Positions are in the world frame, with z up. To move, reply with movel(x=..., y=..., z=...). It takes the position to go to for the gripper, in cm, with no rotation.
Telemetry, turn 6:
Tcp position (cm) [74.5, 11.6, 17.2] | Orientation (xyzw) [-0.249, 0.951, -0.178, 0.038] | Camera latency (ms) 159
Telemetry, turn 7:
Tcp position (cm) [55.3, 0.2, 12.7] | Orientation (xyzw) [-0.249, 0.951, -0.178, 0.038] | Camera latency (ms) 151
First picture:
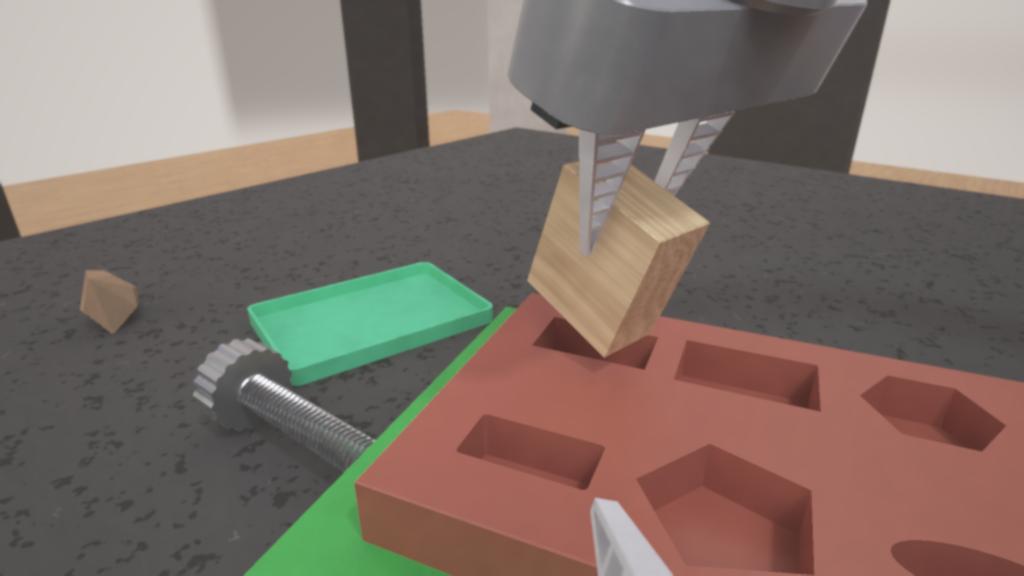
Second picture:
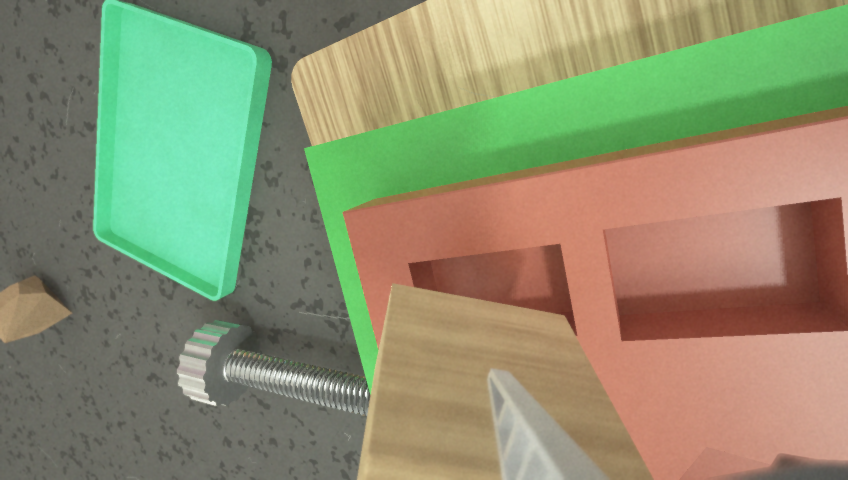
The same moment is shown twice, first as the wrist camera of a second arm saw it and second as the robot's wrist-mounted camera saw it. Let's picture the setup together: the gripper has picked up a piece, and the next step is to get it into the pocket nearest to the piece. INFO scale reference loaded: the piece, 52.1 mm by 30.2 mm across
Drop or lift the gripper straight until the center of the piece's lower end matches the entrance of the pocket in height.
movel(x=55.3, y=0.2, z=10.7)
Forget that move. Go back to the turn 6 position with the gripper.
movel(x=74.5, y=11.6, z=17.2)
